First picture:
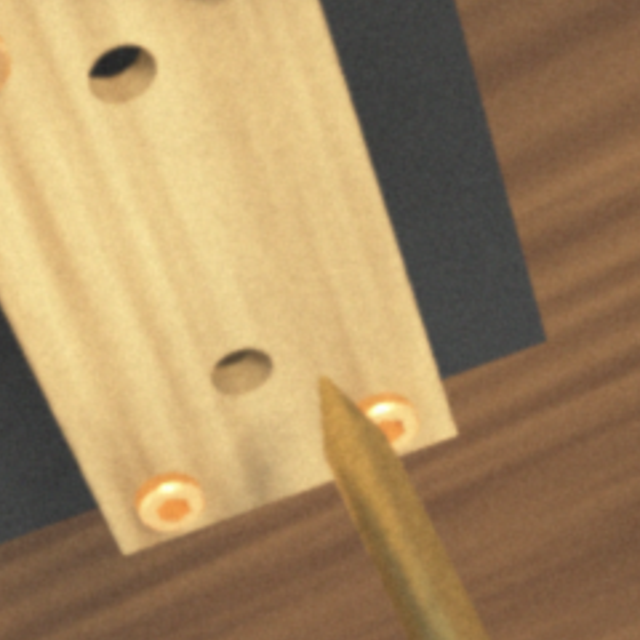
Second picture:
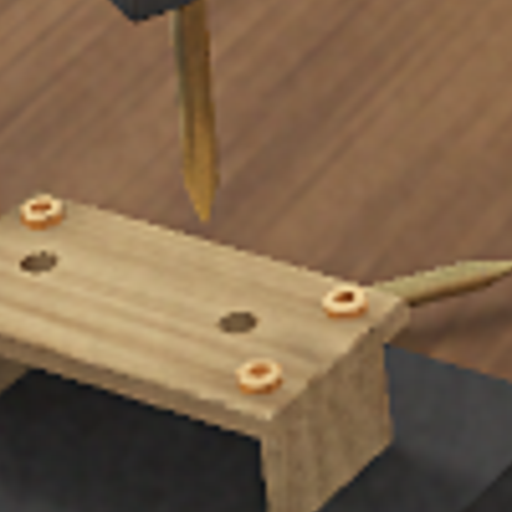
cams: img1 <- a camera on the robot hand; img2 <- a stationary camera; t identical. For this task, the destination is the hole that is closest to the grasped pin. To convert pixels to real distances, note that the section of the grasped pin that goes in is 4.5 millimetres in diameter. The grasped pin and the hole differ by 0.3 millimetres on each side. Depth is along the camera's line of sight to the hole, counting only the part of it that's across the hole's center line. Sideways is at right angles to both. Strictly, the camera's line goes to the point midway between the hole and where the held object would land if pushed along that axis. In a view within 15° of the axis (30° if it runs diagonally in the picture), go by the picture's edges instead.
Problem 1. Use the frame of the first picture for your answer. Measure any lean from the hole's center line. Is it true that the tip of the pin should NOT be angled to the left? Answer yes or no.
no
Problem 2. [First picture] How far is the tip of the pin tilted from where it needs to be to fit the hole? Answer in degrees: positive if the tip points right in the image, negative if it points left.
+5°
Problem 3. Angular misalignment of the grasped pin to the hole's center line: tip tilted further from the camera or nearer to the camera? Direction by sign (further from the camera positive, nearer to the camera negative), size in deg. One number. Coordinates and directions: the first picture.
-6
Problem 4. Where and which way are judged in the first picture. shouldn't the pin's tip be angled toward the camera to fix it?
no
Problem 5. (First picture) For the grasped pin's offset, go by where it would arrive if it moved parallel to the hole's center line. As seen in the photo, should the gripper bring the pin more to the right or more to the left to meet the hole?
It should bring it more to the left.
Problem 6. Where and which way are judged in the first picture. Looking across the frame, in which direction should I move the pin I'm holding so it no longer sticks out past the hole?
To the left.
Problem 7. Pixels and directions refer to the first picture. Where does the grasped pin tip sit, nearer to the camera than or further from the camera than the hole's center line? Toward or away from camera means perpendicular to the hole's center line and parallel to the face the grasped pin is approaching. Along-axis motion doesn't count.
Nearer
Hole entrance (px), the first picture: (242, 372)
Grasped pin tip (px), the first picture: (322, 378)
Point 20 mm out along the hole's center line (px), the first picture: (341, 548)
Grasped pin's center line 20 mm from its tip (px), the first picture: (431, 603)
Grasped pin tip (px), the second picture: (204, 221)
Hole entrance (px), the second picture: (238, 322)
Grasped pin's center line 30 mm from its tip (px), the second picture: (189, 27)
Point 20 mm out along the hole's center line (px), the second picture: (220, 185)
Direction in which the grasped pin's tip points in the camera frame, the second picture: [0.00, 0.85, 0.53]
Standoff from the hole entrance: 11 mm
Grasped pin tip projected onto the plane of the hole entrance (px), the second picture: (213, 293)
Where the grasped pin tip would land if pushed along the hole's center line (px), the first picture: (269, 292)
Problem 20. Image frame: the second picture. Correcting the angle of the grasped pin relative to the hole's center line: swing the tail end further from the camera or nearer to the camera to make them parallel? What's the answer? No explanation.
Further
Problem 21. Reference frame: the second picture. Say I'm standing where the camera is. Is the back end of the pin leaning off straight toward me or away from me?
Toward
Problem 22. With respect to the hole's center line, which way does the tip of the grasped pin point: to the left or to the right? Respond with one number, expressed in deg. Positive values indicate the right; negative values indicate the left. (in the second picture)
-2
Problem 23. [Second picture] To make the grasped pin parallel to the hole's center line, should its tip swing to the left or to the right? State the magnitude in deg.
Right, 2°
